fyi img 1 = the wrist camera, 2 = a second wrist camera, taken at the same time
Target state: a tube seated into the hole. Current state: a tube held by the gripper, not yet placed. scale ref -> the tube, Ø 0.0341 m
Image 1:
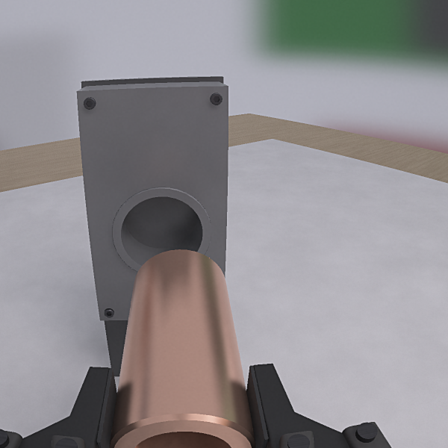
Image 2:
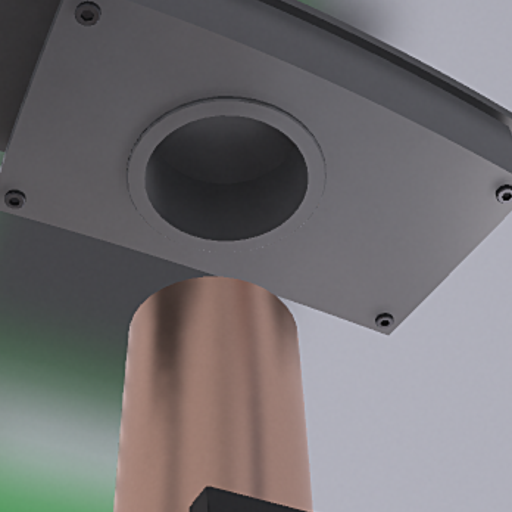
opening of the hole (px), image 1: (161, 235)
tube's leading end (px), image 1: (180, 289)
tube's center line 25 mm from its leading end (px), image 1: (180, 333)
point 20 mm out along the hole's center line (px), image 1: (163, 255)
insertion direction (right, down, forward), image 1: [-0.05, -0.29, 0.96]
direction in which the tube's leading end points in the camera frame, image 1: [0.00, -0.32, 0.95]
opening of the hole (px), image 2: (226, 182)
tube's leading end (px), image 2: (213, 339)
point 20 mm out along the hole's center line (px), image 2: (227, 239)
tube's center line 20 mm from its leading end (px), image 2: (213, 417)
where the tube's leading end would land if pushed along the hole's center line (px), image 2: (212, 196)
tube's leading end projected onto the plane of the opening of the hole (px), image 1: (173, 236)
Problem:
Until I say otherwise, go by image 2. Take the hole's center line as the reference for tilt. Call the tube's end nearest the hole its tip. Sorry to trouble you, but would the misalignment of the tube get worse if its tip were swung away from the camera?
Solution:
Yes
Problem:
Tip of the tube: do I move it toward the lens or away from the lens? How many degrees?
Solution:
Toward the lens, 4°
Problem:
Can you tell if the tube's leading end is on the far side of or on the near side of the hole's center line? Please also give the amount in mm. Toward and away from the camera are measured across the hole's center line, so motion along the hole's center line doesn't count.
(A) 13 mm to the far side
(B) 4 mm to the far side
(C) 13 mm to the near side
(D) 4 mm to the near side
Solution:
B
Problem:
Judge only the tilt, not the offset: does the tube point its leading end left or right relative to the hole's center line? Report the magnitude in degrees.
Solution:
0 degrees
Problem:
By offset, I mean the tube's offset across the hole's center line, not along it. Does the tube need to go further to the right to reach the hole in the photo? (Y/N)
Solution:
Y
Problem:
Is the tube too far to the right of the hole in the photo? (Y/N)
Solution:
N
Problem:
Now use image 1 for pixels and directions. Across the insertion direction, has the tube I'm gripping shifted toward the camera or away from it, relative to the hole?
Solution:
It has shifted away from the camera.
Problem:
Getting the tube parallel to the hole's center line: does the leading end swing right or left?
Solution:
left
